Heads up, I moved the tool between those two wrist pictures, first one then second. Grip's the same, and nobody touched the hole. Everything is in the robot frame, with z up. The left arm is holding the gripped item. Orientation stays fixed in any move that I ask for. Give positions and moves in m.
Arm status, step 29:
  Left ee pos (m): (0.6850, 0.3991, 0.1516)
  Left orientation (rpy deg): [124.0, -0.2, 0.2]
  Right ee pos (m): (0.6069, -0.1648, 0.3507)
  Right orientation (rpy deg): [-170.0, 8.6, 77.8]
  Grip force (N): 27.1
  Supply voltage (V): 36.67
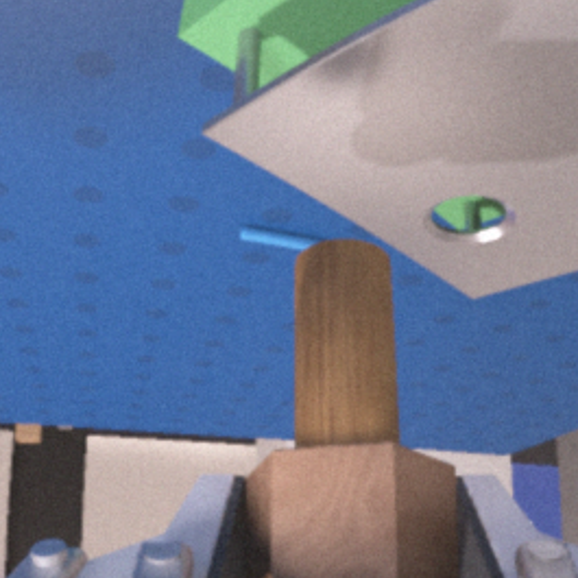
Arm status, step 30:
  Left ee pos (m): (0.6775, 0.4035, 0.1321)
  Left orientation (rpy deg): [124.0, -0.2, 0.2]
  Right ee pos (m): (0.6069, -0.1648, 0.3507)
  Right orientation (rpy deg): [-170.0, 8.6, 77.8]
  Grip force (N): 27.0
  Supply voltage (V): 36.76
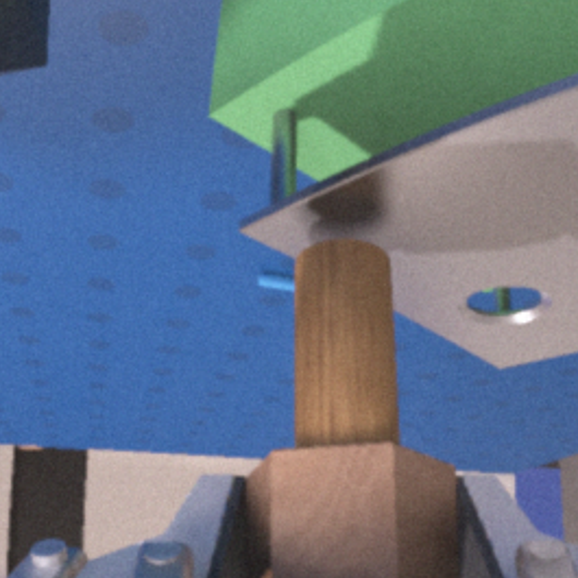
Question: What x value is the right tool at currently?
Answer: 0.6069
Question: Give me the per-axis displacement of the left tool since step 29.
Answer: (-0.0075, 0.0044, -0.0195)
